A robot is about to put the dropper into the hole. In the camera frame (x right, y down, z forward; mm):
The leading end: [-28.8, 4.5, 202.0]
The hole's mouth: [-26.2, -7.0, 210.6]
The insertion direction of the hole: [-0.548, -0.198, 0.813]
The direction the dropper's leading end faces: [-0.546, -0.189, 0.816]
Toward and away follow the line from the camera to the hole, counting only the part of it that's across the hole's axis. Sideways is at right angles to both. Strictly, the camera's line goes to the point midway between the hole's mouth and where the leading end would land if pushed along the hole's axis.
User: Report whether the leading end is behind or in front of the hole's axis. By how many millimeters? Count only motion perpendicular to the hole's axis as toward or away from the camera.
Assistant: 2.9 mm in front
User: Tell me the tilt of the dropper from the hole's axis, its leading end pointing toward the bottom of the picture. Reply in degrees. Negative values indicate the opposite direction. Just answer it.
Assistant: 0
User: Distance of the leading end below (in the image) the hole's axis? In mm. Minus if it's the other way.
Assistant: 12.0
